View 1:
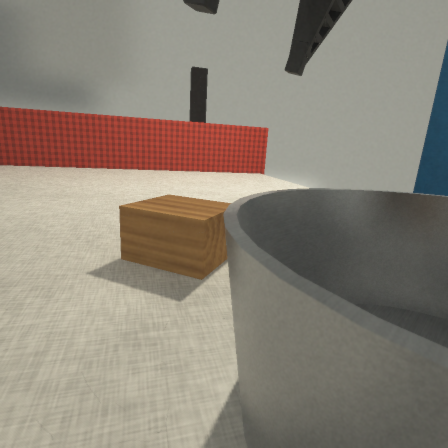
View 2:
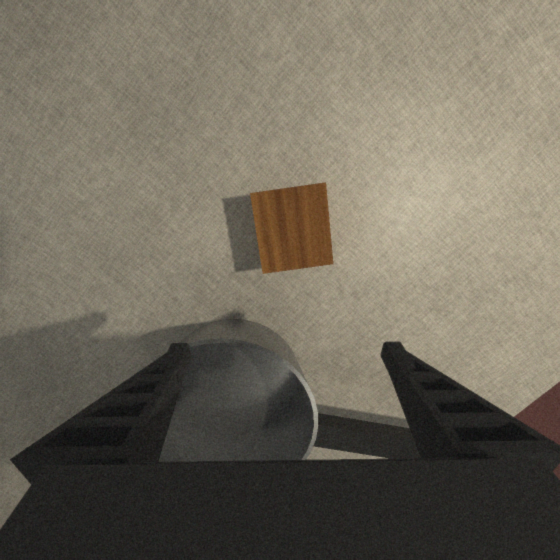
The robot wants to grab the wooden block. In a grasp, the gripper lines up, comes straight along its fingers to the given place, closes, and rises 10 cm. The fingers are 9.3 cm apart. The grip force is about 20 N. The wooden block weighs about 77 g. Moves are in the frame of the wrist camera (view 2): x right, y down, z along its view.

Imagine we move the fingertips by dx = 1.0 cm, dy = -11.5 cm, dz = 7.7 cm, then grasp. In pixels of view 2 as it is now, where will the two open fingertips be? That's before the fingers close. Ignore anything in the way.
[236, 175] and [356, 175]

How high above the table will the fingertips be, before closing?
2.3 cm

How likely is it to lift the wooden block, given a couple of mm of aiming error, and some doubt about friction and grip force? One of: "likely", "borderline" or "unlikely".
unlikely

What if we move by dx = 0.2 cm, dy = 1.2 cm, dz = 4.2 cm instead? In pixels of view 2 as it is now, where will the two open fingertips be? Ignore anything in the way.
[214, 351] and [359, 350]

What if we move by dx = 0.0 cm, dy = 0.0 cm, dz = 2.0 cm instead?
[202, 340] and [367, 339]
